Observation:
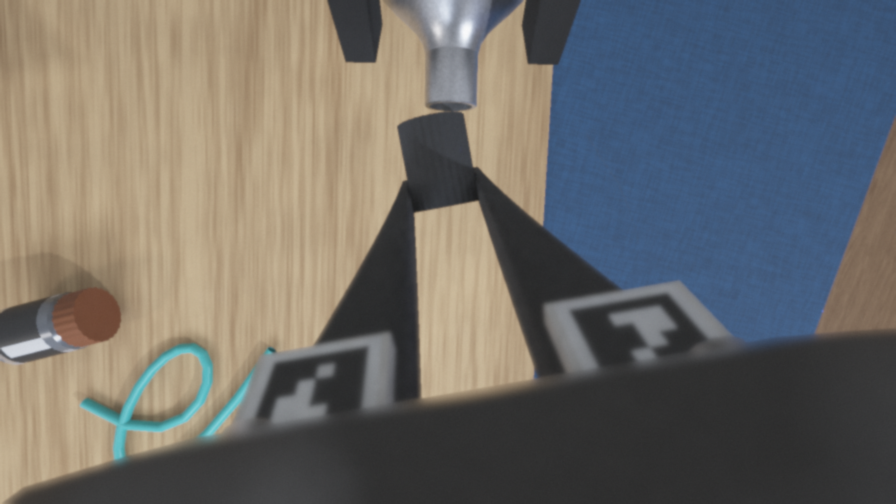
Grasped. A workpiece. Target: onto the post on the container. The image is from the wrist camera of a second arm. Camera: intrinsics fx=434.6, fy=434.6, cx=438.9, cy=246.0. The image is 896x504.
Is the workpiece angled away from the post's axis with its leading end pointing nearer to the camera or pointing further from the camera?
Further
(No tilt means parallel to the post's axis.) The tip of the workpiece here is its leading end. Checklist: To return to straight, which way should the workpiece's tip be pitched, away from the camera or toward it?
The tip should be pitched 2° toward the camera.
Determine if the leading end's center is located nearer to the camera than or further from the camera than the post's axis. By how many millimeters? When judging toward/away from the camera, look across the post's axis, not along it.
Further, 2 mm
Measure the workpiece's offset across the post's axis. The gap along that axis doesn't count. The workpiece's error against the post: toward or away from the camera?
Away
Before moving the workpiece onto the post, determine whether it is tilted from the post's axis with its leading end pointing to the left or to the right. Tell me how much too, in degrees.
Left, 11 degrees
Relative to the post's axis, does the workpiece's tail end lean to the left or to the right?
Right
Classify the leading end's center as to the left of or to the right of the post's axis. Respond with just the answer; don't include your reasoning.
Left
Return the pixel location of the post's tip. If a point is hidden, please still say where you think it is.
(450, 106)
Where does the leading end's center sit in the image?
(430, 121)
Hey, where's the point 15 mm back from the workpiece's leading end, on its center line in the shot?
(440, 177)
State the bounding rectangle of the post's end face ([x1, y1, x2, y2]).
[424, 101, 476, 111]
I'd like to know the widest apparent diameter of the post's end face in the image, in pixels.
52 px
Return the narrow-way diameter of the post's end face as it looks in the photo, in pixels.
11 px
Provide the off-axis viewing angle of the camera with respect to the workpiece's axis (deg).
79 degrees
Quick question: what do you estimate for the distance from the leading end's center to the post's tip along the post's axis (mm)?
3 mm
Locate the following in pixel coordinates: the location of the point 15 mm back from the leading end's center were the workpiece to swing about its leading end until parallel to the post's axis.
(429, 178)
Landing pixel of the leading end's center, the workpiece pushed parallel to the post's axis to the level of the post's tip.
(430, 108)
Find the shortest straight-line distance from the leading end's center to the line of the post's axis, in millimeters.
6 mm
